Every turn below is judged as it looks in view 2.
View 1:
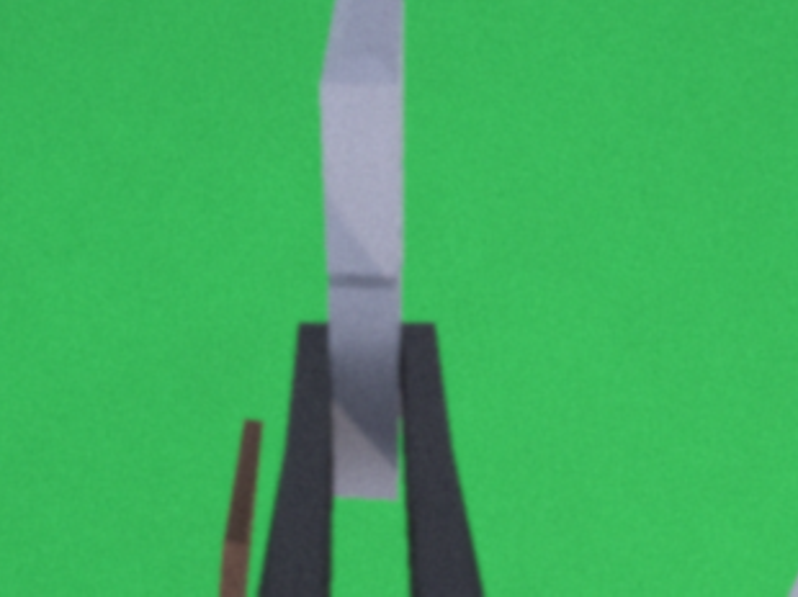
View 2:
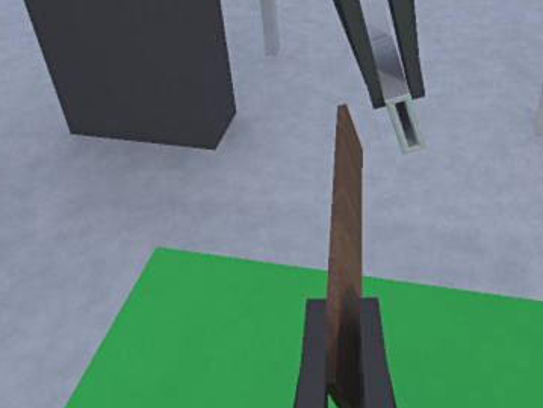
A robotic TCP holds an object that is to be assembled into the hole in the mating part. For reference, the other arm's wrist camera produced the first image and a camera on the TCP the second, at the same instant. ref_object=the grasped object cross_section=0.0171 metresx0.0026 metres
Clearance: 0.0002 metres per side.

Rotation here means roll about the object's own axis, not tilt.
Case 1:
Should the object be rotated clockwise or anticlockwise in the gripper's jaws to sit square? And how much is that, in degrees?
Clockwise, 15°
